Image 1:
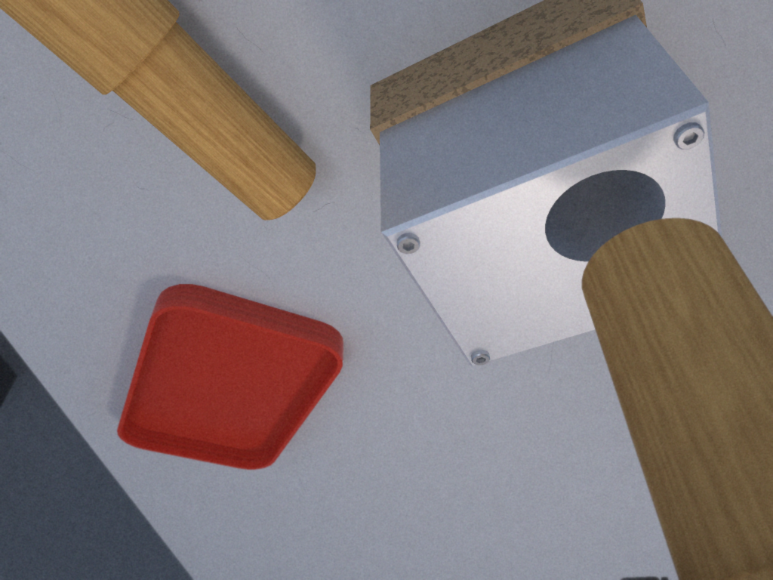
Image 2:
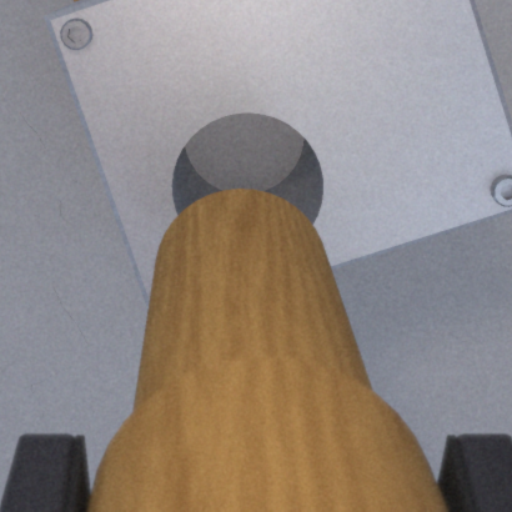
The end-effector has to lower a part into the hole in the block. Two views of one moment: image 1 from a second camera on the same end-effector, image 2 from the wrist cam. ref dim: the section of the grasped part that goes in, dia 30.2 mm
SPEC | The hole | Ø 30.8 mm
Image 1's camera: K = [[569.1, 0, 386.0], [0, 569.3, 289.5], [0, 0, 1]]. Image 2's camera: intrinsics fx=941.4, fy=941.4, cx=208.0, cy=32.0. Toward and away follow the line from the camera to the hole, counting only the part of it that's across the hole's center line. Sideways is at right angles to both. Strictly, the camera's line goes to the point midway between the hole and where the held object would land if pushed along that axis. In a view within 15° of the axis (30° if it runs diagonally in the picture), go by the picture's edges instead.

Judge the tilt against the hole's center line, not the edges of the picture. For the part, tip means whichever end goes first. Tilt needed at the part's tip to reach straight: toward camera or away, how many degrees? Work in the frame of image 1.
Toward, 2°
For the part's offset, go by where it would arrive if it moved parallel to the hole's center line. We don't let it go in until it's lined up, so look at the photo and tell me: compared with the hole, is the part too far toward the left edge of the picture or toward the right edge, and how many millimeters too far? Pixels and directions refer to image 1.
Toward the right edge, 5 mm
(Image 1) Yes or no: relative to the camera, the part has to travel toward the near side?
No
